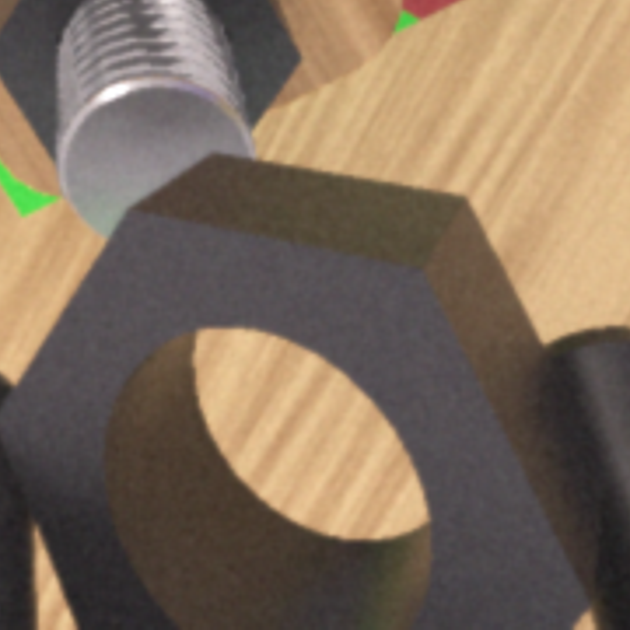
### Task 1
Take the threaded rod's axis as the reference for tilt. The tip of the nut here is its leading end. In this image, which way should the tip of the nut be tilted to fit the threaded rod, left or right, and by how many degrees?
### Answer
Left, 22 degrees
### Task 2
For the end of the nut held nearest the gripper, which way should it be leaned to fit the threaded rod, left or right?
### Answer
right
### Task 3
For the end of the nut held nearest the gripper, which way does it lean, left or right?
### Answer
left
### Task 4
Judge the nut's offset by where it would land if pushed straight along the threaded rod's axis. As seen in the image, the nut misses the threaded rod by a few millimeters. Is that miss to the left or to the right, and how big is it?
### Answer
To the right, 10.1 mm
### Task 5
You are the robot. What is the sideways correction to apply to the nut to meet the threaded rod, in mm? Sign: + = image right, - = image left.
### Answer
-10.1 mm
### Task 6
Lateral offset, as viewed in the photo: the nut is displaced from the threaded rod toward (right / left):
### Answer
Right
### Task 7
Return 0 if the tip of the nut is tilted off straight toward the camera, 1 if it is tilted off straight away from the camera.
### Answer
1
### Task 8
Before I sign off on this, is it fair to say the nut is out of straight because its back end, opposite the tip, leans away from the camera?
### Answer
No
